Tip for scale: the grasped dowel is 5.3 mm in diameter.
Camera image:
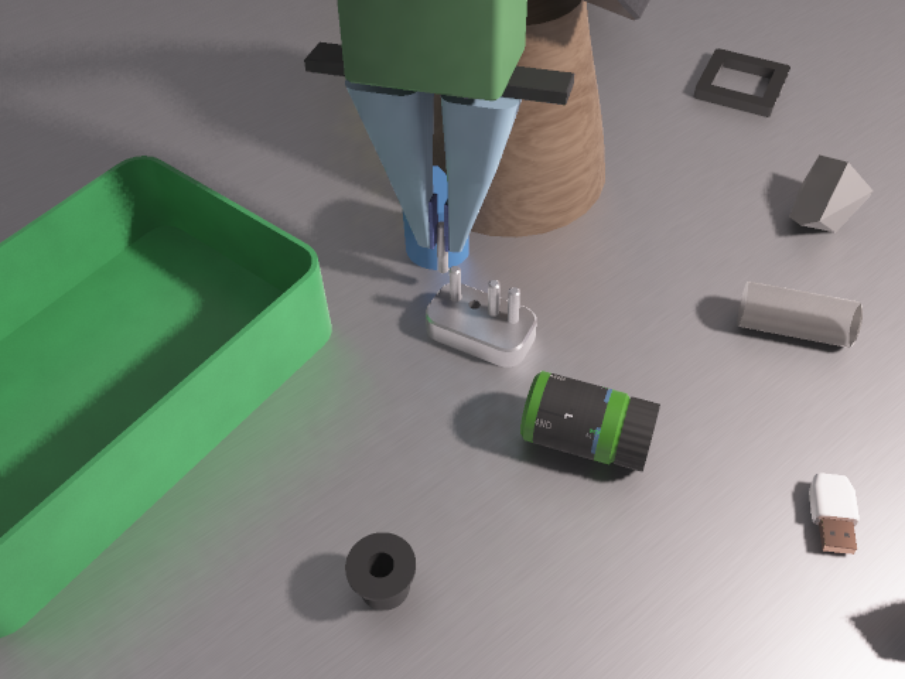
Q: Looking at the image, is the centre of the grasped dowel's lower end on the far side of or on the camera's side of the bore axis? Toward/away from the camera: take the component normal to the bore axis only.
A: Far side

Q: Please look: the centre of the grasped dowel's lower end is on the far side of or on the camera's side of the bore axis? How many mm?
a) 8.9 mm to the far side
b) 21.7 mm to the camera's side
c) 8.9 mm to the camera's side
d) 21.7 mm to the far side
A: d

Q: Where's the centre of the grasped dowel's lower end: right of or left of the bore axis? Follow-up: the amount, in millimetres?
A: Left, 14.5 mm

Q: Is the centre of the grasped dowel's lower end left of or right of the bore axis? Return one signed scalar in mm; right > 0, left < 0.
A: -14.5

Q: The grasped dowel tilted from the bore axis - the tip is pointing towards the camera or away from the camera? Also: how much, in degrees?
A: Towards, 7°

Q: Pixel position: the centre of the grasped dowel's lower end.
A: (443, 271)

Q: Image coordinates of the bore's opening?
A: (474, 304)

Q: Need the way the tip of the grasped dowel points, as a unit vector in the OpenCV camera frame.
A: [0.01, 0.73, 0.69]

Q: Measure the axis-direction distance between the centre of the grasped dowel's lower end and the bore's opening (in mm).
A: 0.4 mm

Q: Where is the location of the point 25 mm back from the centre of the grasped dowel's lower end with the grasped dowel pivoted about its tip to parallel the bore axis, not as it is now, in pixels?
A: (441, 233)

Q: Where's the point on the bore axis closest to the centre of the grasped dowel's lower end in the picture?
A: (474, 304)

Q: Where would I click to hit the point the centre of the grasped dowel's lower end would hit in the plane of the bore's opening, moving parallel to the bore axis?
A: (443, 271)
